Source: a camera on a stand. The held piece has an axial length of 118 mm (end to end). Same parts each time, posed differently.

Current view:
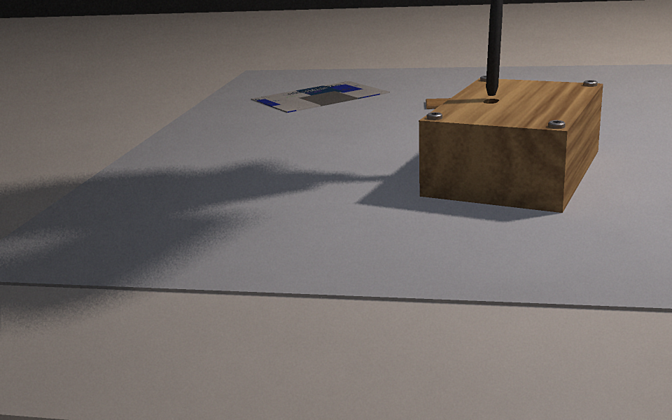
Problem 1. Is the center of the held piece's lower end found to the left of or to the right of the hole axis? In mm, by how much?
0 mm
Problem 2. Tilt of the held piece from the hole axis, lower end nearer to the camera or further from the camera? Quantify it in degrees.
Nearer, 6°
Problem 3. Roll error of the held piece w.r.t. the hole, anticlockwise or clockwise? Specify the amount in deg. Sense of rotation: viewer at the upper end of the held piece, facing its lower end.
Clockwise, 4°
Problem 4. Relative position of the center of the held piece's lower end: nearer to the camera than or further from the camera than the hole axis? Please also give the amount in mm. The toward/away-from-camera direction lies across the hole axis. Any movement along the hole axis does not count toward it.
Further, 3 mm
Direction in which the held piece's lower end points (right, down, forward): [0.00, 0.96, 0.27]

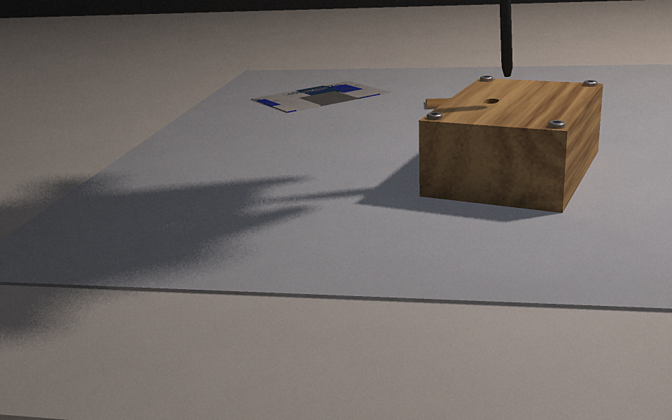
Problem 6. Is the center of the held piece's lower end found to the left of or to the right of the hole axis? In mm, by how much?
Right, 7 mm
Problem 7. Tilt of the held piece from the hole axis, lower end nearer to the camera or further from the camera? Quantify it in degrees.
Further, 1°
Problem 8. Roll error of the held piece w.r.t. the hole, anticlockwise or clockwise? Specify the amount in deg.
Anticlockwise, 19°
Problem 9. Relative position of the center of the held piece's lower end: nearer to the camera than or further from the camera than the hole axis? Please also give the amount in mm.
Nearer, 8 mm
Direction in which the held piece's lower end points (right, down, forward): [0.11, 0.93, 0.36]

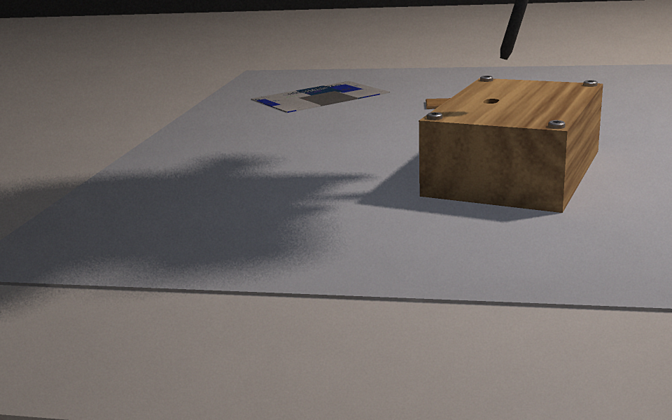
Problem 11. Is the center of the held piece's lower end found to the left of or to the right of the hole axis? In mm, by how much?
Right, 5 mm
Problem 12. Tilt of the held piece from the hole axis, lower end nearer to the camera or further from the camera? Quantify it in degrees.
Nearer, 12°
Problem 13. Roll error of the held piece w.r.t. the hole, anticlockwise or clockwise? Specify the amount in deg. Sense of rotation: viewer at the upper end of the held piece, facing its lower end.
Anticlockwise, 2°
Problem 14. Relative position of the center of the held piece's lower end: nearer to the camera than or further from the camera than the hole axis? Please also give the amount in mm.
Nearer, 18 mm
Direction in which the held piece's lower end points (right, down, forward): [-0.27, 0.94, 0.21]

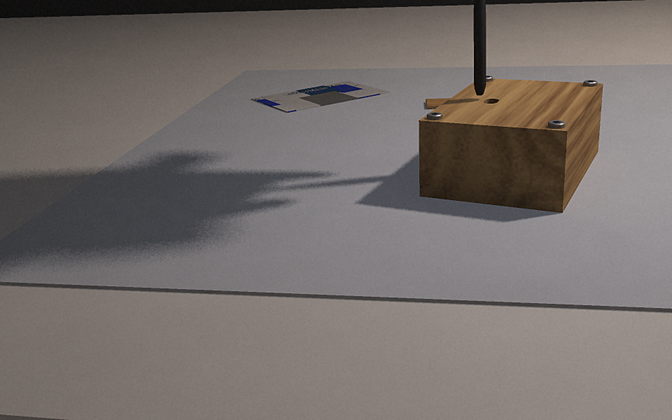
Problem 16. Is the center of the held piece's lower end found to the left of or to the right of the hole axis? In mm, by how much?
Left, 5 mm
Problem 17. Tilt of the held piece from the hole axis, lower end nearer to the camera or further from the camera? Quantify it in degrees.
Further, 2°
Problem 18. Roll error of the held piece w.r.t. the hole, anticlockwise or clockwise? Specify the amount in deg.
Anticlockwise, 1°
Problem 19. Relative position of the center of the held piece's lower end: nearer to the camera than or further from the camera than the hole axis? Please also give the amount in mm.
Further, 4 mm
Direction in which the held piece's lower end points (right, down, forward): [0.08, 0.92, 0.39]

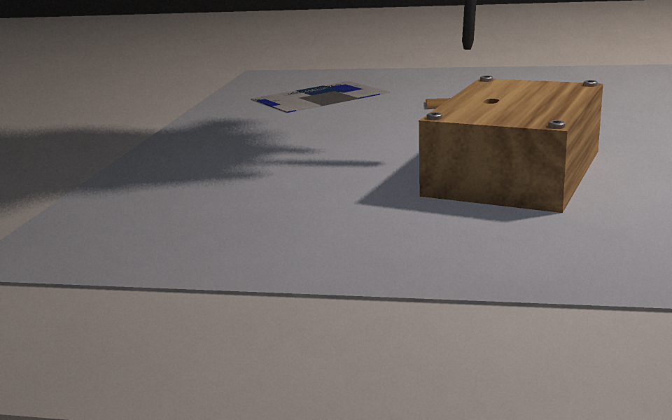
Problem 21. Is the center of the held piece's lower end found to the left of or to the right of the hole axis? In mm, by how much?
Left, 12 mm
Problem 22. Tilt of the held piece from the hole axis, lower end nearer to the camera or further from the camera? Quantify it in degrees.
Nearer, 12°
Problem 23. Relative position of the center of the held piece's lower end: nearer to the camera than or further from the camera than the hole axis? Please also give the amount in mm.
Further, 24 mm
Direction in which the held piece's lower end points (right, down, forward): [-0.04, 0.99, 0.16]

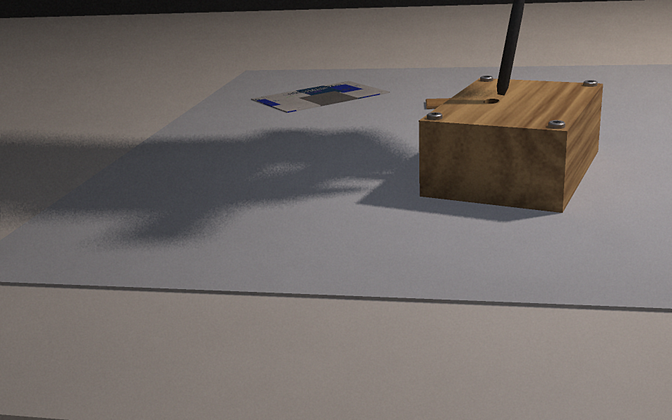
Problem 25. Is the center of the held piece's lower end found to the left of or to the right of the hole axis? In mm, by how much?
Right, 5 mm
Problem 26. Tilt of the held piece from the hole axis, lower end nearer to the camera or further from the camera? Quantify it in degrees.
Nearer, 14°
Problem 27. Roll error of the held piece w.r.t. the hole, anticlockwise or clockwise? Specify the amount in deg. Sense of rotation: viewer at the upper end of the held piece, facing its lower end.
0°
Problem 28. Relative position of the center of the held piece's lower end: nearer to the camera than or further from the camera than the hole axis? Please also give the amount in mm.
Nearer, 1 mm
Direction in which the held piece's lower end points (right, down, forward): [-0.16, 0.98, 0.15]

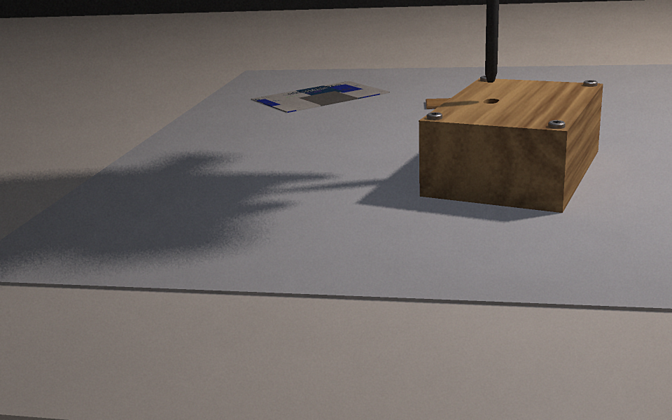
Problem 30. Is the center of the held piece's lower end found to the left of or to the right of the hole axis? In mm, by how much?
0 mm
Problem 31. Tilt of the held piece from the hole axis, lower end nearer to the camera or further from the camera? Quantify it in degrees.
0°
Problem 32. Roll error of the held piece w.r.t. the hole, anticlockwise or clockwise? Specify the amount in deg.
0°
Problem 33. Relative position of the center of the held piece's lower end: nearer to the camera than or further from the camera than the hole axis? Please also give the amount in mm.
0 mm
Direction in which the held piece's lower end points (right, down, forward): [0.05, 0.93, 0.36]

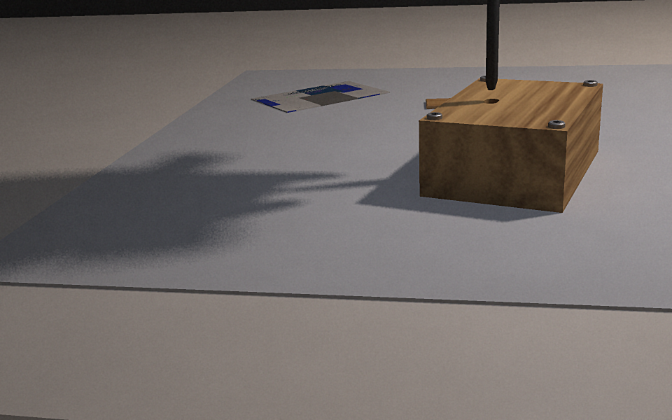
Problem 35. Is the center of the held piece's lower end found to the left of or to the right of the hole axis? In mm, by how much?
0 mm
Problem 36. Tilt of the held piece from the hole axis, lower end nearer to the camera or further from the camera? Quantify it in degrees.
0°
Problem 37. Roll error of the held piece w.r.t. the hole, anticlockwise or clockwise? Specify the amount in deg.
0°
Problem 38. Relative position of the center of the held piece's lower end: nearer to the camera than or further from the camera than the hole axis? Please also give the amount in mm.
0 mm
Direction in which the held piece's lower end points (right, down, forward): [0.05, 0.93, 0.36]
